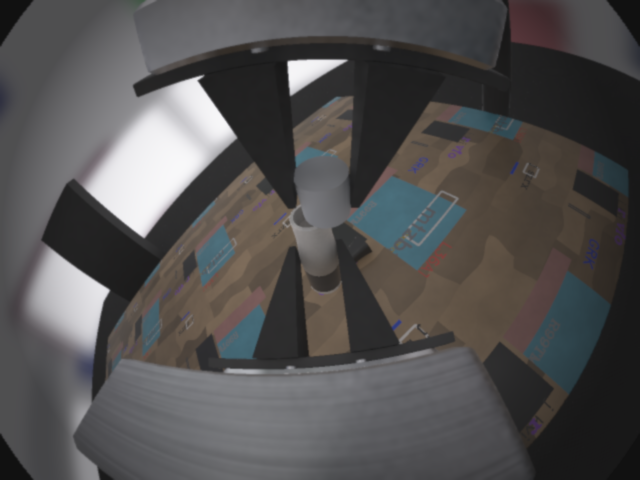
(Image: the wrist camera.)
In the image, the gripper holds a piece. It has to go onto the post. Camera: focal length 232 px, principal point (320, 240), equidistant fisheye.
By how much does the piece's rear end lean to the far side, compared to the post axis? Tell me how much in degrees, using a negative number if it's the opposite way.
-3

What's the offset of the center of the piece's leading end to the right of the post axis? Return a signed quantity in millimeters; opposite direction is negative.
+10.2

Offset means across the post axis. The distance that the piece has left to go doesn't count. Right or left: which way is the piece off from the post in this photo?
It's off to the right.
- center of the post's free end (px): (308, 215)
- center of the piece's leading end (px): (327, 209)
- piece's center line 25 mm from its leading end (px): (320, 173)
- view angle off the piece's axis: 41 degrees
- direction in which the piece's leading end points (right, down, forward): [0.14, 0.55, 0.82]
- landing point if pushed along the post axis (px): (327, 213)
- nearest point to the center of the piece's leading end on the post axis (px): (307, 211)
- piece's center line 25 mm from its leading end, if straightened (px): (320, 171)
